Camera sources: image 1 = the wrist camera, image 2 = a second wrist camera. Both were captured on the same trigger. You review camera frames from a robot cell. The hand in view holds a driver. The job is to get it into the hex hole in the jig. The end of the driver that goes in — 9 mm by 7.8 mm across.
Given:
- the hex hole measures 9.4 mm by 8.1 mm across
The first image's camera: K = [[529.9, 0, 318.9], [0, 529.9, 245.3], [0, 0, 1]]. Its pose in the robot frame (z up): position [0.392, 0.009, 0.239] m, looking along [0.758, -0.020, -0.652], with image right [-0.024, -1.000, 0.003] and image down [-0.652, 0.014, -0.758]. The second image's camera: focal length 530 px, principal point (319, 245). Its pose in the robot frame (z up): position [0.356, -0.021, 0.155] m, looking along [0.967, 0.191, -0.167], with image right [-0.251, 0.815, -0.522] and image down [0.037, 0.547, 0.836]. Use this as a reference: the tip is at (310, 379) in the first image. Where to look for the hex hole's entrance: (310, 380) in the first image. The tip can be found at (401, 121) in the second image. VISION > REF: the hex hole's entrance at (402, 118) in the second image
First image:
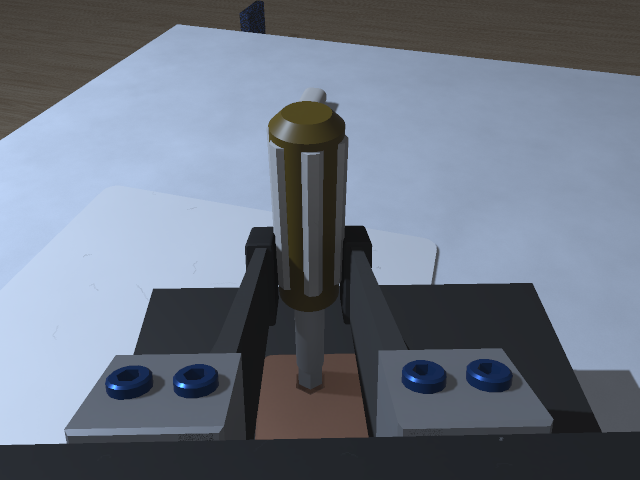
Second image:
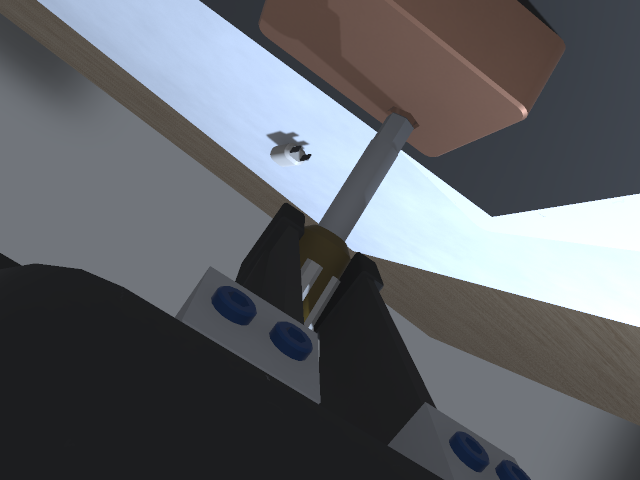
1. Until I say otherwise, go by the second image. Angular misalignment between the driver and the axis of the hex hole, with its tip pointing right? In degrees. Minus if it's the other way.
0.0

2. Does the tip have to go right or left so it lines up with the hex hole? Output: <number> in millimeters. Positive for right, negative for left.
0.0

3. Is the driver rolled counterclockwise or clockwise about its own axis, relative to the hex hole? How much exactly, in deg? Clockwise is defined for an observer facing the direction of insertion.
0.0 degrees
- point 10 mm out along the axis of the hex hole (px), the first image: (310, 362)
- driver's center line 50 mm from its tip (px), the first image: (308, 273)
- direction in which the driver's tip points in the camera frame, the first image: [0.00, 0.76, 0.65]
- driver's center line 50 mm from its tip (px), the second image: (312, 263)
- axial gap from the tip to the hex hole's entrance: 1.0 mm
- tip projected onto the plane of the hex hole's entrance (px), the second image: (402, 118)
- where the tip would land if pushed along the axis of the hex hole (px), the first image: (310, 380)
